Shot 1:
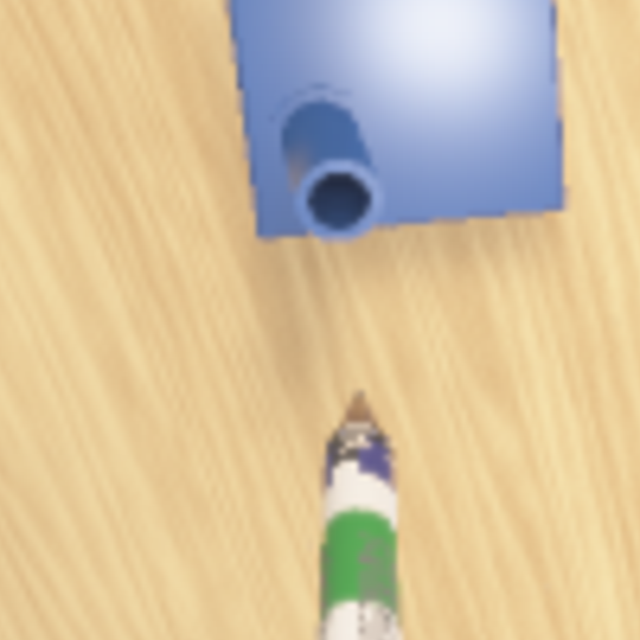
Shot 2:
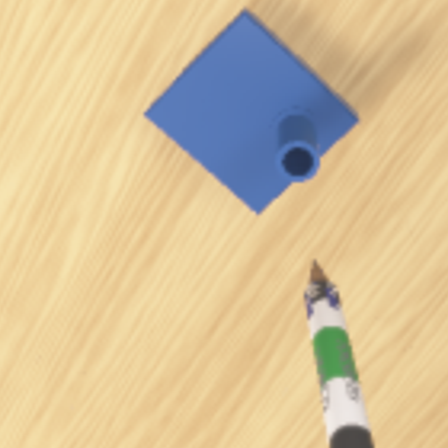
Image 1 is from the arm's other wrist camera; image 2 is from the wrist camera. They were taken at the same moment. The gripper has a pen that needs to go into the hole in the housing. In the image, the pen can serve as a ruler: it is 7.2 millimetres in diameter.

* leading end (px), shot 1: (359, 391)
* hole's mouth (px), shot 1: (339, 201)
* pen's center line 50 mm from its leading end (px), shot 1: (359, 628)
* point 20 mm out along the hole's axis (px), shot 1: (352, 246)
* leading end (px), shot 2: (314, 260)
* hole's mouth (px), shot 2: (297, 162)
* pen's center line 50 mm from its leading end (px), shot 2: (340, 389)
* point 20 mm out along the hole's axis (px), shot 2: (299, 182)
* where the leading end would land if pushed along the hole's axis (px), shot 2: (306, 171)
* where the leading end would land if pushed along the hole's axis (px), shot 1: (313, 202)
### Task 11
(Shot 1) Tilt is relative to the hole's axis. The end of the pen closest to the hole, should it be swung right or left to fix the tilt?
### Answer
It should be swung left.
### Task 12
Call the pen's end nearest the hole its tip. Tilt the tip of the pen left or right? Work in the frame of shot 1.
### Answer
Left
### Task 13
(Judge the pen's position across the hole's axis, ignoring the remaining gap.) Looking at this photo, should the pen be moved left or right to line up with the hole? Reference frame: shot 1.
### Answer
It should be moved right.
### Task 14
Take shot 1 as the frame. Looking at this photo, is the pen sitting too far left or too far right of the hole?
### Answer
It's sitting too far left.
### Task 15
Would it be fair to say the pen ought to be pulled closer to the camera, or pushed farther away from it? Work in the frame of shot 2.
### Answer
pulled
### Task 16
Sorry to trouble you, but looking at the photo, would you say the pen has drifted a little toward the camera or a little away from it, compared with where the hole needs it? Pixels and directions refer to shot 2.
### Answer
away
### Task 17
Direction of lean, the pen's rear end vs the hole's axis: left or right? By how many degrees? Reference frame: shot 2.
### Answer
right, 3.2°
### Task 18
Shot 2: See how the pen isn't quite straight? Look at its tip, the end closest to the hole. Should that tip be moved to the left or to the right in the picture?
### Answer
Right
